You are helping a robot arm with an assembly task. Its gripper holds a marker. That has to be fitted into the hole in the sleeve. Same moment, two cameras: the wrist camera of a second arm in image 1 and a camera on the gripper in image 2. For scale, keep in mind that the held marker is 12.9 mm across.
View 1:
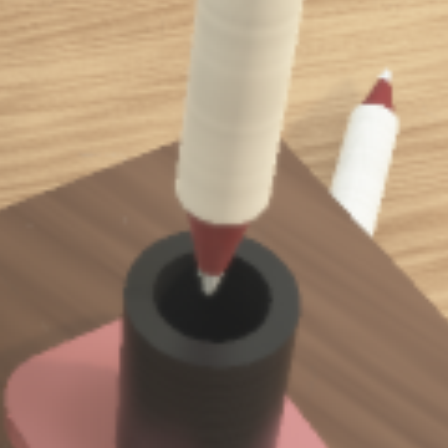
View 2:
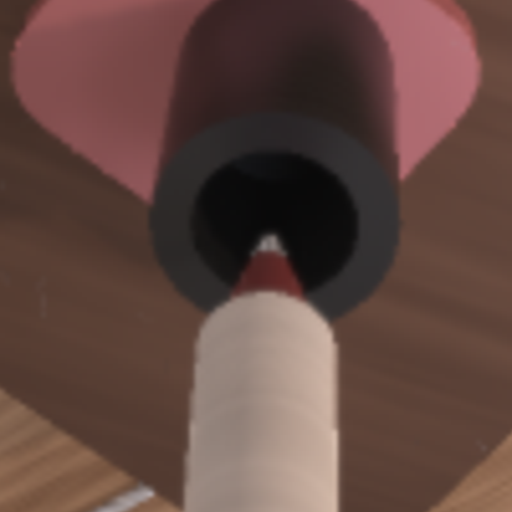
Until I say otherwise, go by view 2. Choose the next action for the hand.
It's lined up and straight, so slide it straight in.
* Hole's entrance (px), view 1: (212, 295)
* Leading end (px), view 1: (208, 290)
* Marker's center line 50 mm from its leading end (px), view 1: (245, 30)
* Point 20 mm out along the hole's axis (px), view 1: (222, 200)
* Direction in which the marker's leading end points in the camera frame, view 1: [-0.04, 0.76, 0.64]
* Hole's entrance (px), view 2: (274, 225)
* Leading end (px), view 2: (269, 241)
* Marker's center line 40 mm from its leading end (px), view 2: (262, 466)
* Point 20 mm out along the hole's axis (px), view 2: (267, 326)
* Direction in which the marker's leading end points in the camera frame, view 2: [0.00, -0.36, 0.93]
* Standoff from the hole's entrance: 1.8 mm
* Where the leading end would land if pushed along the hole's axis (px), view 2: (270, 232)
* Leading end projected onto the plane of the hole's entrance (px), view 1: (207, 298)
